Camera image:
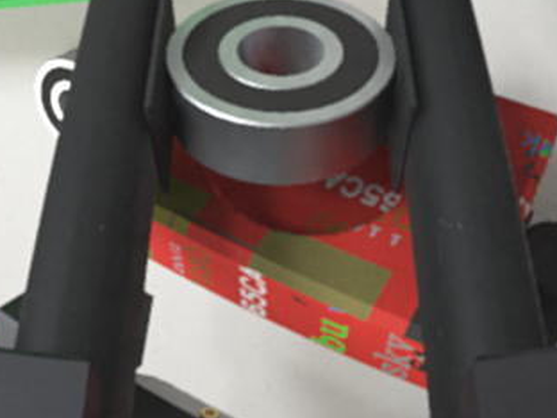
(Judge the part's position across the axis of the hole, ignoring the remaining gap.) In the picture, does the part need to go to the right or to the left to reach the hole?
It needs to go to the right.
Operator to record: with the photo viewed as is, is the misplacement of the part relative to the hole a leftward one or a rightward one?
Leftward
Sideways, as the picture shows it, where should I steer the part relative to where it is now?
Further right
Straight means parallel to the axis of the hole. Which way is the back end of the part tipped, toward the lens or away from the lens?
Away from the lens
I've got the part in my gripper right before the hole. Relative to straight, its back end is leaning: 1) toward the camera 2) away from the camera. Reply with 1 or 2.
2
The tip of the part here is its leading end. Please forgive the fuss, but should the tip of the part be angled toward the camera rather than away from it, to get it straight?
No
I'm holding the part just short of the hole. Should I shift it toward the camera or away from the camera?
I should shift it away from the camera.
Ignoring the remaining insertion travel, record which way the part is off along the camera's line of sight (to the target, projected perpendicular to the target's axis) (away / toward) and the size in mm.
Toward, 2.0 mm
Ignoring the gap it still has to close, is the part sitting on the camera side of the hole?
Yes
